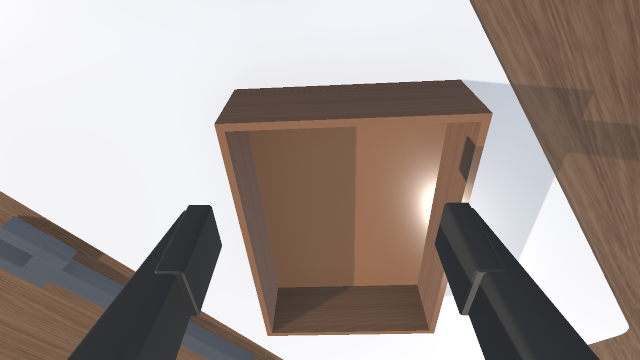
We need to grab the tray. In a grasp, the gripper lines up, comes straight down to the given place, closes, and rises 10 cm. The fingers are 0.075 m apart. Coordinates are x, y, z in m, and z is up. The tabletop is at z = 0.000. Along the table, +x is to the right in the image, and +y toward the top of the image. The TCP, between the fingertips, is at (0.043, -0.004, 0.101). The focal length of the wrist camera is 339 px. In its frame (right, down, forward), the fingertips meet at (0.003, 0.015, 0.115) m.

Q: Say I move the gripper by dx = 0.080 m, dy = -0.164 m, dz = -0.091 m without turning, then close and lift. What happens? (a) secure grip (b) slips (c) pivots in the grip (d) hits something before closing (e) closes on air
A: d
